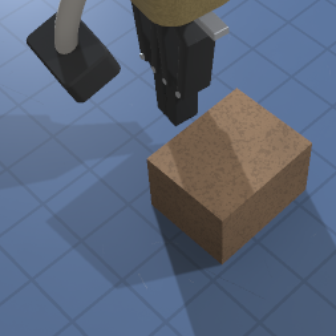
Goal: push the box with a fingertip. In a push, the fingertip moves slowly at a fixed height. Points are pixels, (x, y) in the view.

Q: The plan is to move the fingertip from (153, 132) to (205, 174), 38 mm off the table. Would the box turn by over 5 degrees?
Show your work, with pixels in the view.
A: In the view, it goes mostly right.
The center of mass is at (229, 174). Projected to the push's height, it's at (229, 165).
The push's line passes below the center of mass.
Pushing right, below the center of mass, turns it counterclockwise.
Answer: Yes.
